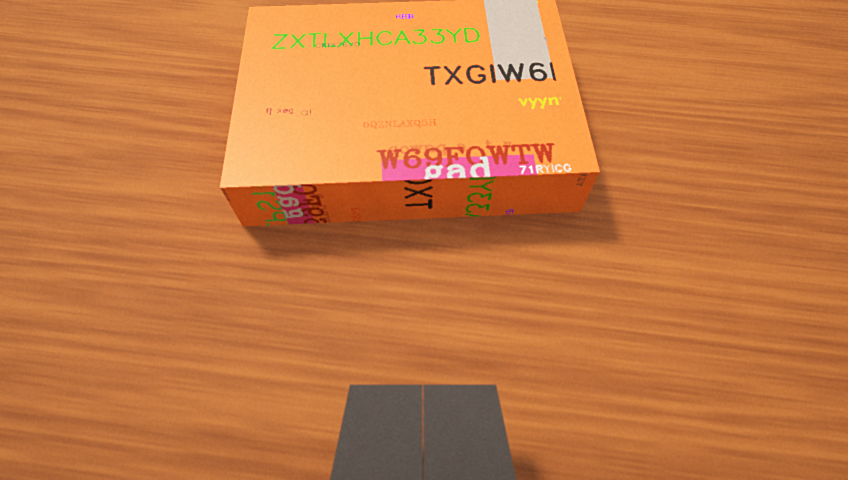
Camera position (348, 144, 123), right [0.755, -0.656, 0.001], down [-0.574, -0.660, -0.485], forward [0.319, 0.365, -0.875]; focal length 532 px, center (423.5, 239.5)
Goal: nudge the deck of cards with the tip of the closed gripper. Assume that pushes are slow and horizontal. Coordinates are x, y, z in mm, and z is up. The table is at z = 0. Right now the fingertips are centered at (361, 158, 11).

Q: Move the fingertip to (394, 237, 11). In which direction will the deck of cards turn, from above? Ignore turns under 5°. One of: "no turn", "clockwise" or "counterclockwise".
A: clockwise

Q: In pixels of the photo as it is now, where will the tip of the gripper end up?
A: (325, 118)
